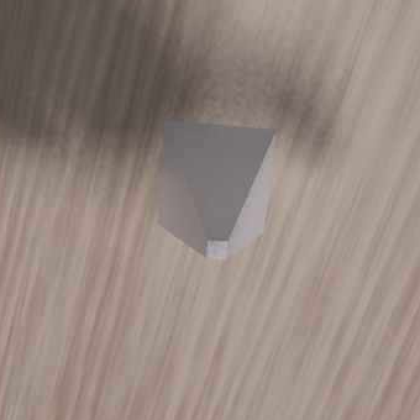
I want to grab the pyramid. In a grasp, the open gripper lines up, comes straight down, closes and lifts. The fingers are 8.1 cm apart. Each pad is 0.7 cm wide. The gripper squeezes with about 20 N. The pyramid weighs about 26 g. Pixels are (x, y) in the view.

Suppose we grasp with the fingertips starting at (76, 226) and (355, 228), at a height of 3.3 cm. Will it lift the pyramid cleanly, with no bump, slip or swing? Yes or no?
Yes
